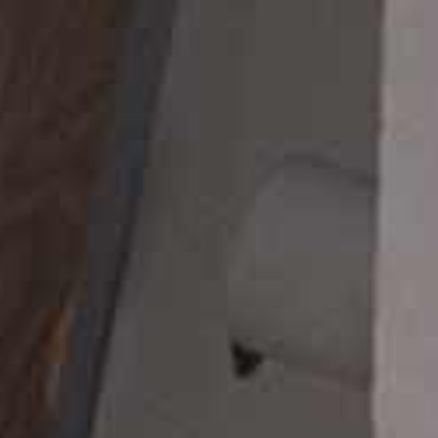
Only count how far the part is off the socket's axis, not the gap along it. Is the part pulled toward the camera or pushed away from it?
pulled

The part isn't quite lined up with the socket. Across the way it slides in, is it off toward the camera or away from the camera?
toward

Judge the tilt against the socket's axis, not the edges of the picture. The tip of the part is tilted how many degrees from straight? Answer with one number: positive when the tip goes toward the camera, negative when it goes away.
-8°

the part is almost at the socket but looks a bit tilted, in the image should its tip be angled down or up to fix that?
its tip should be angled down.

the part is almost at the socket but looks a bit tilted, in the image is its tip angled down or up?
its tip is angled up.

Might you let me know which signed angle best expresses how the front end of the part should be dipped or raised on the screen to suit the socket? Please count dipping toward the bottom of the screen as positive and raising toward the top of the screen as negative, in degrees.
+3°

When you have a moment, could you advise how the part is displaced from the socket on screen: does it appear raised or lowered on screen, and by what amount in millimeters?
Raised, 2 mm

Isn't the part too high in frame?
Yes

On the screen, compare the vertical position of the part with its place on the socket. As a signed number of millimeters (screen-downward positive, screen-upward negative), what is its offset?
-2 mm
